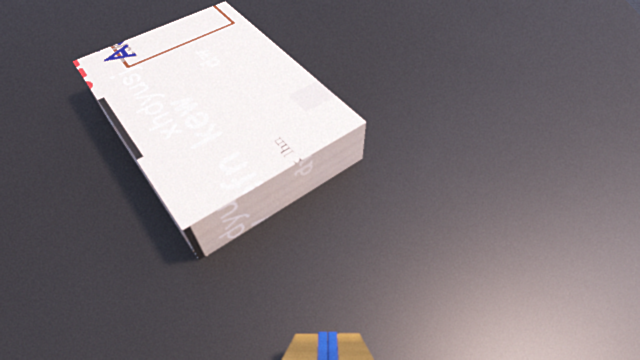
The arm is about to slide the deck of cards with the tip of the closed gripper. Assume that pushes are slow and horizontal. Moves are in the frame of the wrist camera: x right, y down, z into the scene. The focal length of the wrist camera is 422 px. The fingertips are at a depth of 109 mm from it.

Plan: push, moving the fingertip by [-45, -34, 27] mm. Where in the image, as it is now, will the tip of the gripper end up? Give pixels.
[185, 206]

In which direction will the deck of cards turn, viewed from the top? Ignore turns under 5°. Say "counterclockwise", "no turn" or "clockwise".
clockwise
